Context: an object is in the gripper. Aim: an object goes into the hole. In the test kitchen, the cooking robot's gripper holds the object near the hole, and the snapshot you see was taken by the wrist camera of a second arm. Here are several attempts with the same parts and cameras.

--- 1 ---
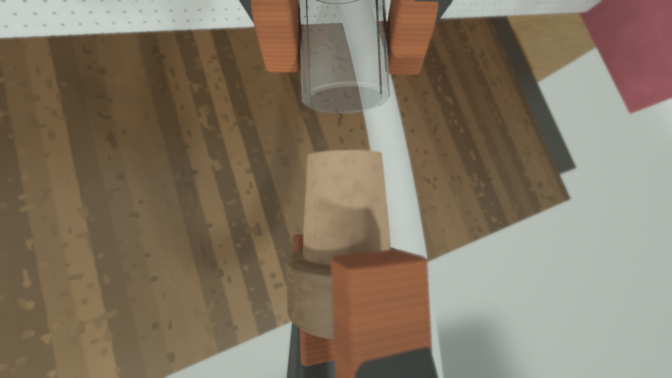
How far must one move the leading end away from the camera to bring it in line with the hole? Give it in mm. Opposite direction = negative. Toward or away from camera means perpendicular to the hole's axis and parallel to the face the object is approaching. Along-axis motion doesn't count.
14.0
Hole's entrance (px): [345, 100]

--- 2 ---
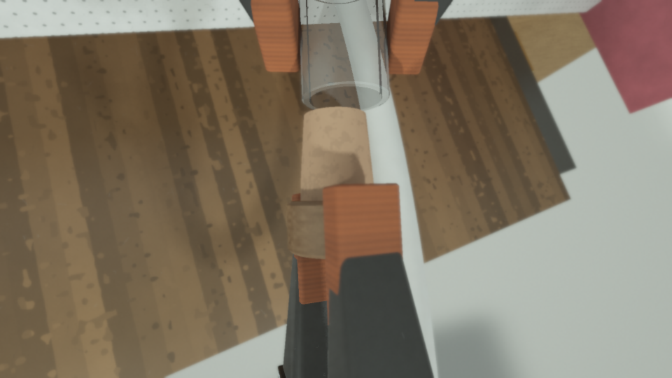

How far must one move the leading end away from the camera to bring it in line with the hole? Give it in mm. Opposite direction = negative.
1.4
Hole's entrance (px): [345, 100]

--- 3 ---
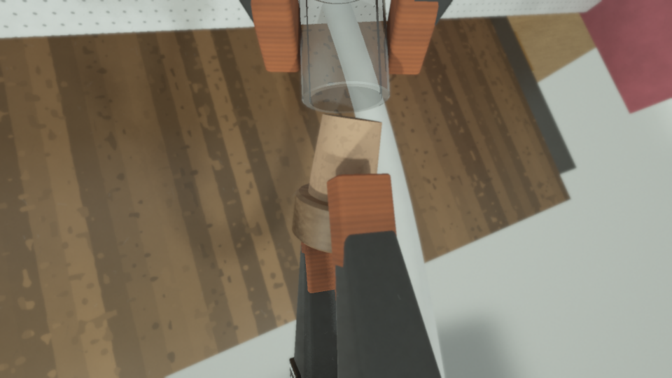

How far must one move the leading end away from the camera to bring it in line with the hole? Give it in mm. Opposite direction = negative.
-1.5
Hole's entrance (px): [345, 100]

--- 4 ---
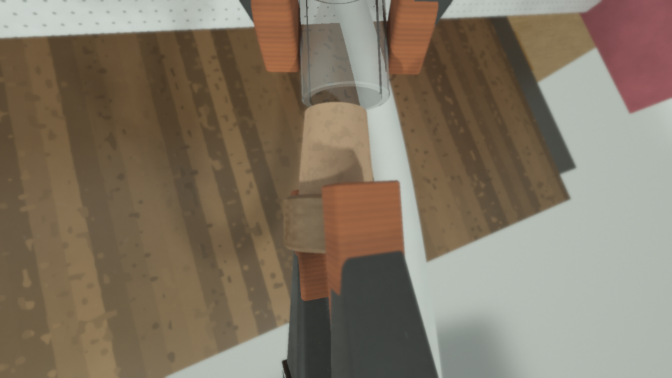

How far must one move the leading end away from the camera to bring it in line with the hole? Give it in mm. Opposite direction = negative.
1.1
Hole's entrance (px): [345, 100]

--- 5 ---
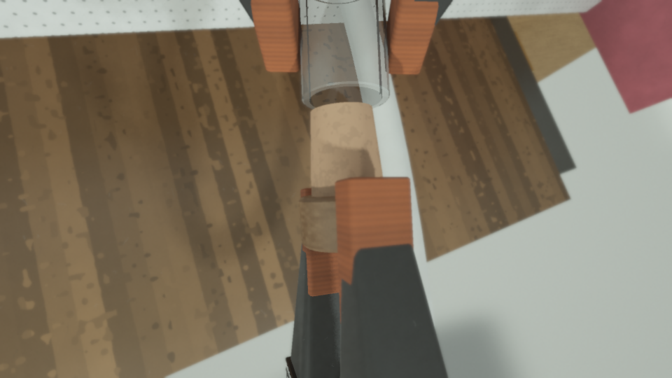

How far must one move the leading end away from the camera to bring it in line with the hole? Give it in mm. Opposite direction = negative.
1.1
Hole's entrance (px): [345, 100]

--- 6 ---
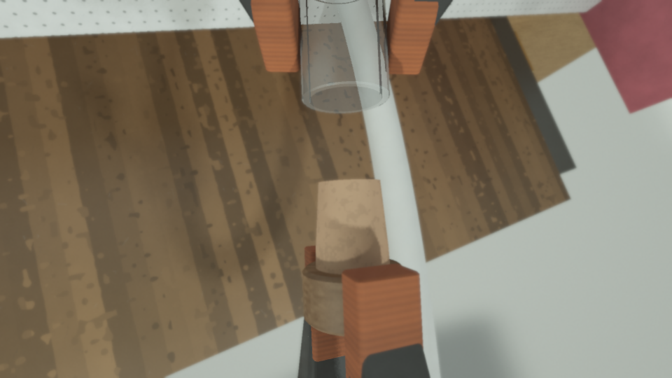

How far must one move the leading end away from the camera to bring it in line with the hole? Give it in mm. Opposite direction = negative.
0.0
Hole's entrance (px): [345, 100]

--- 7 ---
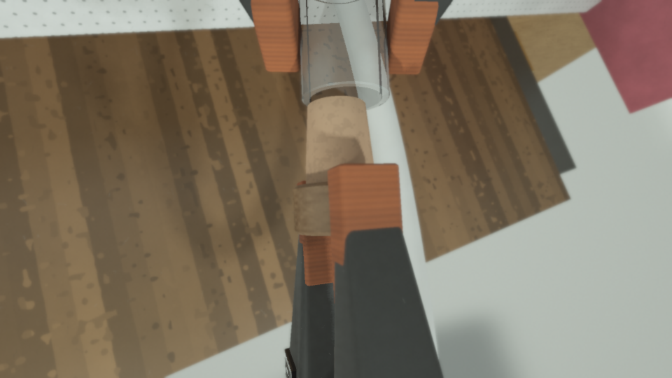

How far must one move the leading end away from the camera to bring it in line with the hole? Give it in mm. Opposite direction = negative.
-4.1
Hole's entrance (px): [345, 100]

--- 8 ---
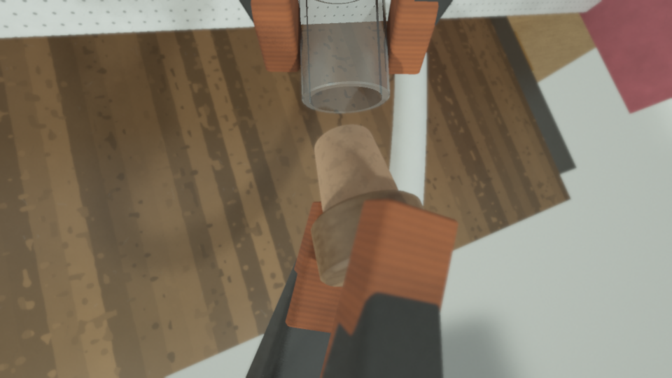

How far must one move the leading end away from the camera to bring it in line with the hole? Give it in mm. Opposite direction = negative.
-2.3
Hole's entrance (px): [345, 100]
